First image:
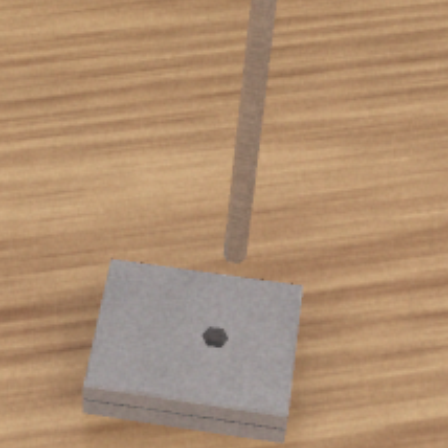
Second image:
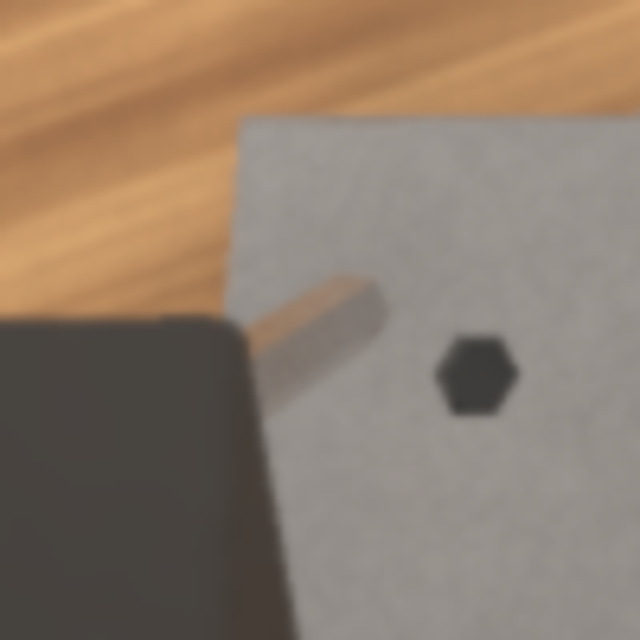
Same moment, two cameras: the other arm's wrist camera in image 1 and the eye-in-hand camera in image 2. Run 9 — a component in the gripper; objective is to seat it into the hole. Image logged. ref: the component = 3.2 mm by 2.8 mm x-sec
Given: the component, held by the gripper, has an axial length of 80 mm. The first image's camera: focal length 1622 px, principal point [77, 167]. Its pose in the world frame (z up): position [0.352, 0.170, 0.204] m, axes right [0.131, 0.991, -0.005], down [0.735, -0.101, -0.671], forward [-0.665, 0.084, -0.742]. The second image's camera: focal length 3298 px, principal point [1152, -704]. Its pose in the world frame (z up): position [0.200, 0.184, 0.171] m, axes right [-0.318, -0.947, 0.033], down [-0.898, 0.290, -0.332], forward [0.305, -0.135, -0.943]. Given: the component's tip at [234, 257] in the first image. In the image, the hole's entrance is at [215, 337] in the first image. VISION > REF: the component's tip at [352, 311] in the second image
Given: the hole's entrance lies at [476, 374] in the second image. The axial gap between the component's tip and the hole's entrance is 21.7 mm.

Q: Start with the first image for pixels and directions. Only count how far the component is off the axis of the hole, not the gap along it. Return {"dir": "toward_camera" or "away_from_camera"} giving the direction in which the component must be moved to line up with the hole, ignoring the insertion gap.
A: {"dir": "away_from_camera"}

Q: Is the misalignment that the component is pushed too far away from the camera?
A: No

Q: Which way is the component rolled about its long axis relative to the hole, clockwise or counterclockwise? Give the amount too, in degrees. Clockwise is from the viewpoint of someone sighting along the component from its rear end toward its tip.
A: clockwise, 7.9 degrees

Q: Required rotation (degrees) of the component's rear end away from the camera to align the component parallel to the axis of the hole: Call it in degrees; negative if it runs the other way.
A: -9.5
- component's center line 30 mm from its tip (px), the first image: [254, 80]
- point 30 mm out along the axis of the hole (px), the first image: [228, 205]
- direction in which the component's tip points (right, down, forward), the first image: [-0.02, 0.78, 0.62]
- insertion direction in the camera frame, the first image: [0.01, 0.67, 0.74]
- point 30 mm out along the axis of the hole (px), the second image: [350, 356]
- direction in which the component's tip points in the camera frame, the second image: [-0.03, 0.17, 0.98]
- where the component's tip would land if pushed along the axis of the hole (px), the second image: [443, 330]
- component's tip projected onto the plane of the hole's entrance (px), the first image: [224, 349]
